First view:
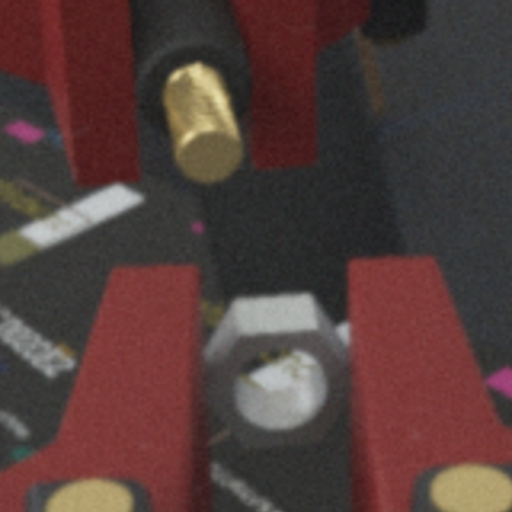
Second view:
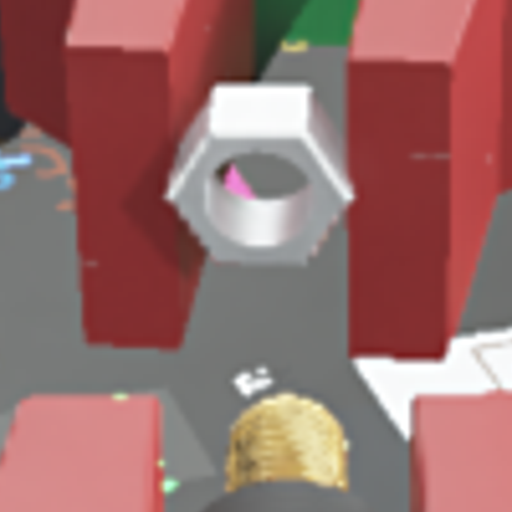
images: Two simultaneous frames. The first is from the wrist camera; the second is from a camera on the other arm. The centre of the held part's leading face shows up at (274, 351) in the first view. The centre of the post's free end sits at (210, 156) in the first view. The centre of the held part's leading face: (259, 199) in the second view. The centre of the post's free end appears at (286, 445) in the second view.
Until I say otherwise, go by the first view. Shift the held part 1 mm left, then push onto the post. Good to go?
Not yet. Swing the held part's rear end 2 deg right and 7 deg away from the camera, pivoting on its leading end. Then make that move, and slide it straight on.
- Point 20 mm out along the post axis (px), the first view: (240, 290)
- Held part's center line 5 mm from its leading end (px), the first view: (280, 389)
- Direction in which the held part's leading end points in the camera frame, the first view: [-0.11, -0.40, 0.91]
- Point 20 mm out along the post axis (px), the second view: (283, 263)
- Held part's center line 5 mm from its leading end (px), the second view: (264, 156)
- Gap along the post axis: 28 mm
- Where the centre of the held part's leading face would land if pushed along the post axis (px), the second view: (258, 444)
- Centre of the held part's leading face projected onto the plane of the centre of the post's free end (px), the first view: (225, 153)
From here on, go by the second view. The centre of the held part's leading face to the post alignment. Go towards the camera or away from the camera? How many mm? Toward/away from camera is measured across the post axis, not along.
0 mm
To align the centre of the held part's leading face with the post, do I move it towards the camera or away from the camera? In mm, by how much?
0 mm
